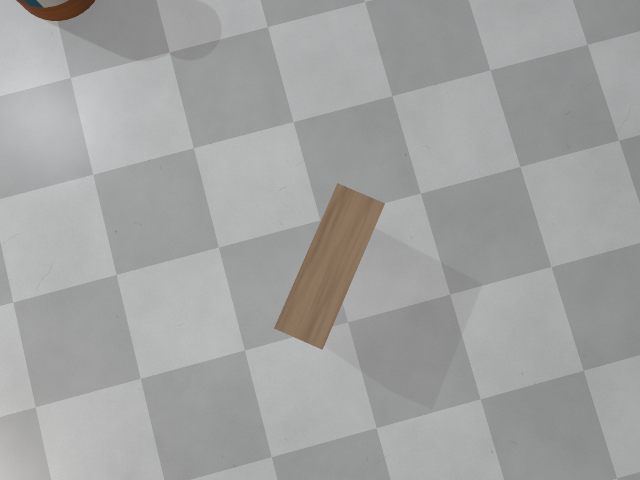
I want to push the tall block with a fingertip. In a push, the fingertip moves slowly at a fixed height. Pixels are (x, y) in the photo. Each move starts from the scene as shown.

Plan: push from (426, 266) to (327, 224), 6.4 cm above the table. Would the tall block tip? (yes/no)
yes

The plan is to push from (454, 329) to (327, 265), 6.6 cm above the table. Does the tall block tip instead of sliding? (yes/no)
yes
